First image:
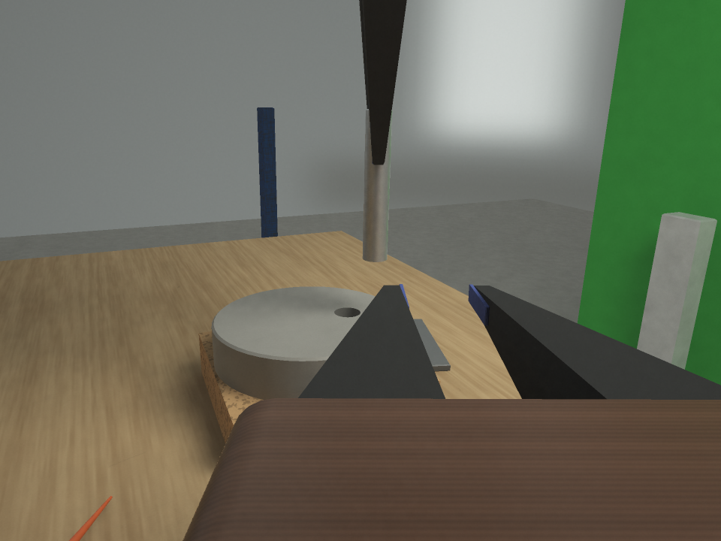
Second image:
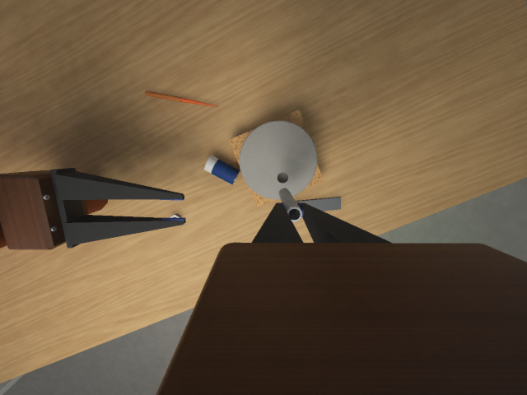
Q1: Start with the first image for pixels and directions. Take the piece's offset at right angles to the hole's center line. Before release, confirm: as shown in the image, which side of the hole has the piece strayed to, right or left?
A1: Right

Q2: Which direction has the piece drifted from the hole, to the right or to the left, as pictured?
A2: It has drifted to the right.
